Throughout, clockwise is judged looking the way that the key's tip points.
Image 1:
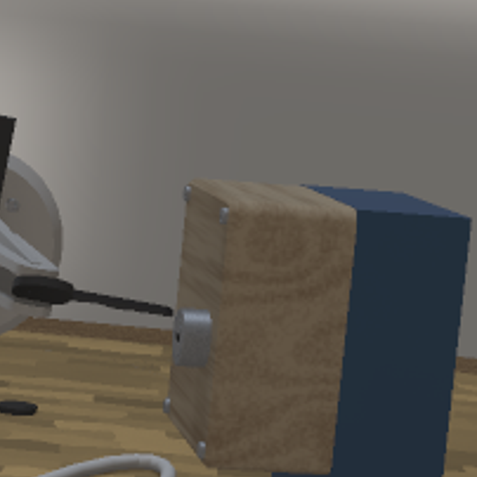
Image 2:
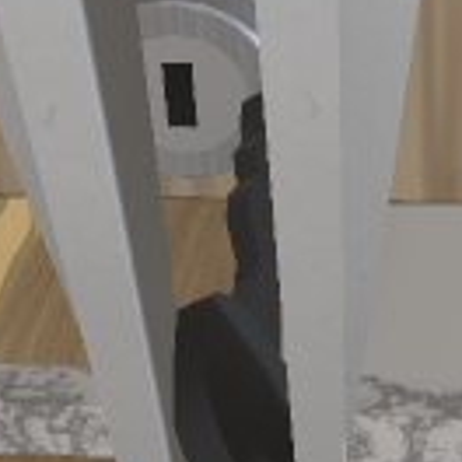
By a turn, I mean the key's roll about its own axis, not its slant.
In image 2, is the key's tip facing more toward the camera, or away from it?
Away
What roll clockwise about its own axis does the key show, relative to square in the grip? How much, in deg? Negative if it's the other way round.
-26
